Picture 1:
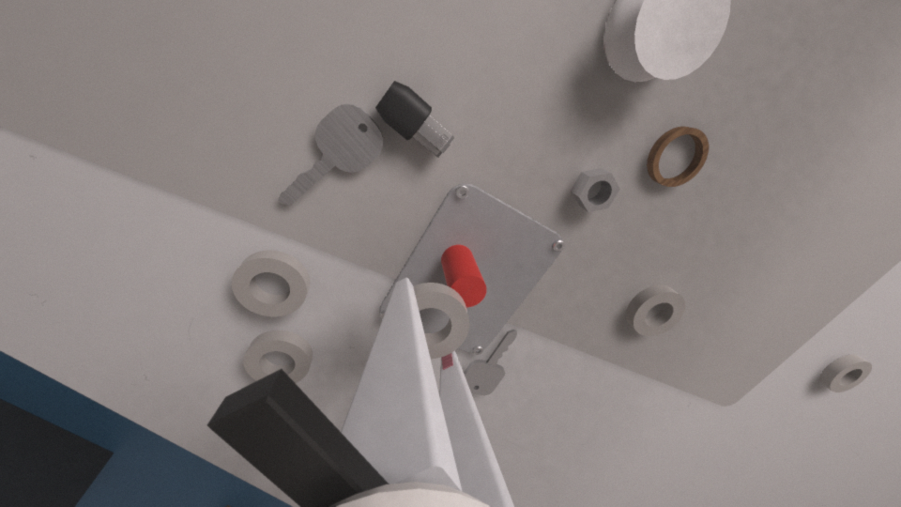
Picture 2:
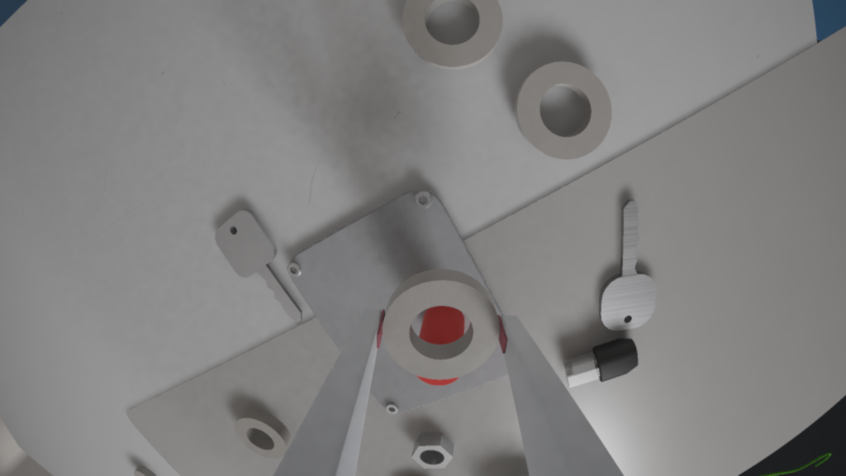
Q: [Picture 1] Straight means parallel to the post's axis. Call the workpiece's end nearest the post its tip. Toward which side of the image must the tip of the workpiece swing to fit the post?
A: Left
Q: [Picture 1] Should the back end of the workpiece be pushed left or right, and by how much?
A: Right, 2°
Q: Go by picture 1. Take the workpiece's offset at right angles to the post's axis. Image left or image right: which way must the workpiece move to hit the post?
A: Image right
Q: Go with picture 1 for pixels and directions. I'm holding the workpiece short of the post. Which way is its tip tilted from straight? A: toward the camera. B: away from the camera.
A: B
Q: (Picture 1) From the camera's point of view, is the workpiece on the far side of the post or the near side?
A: The far side
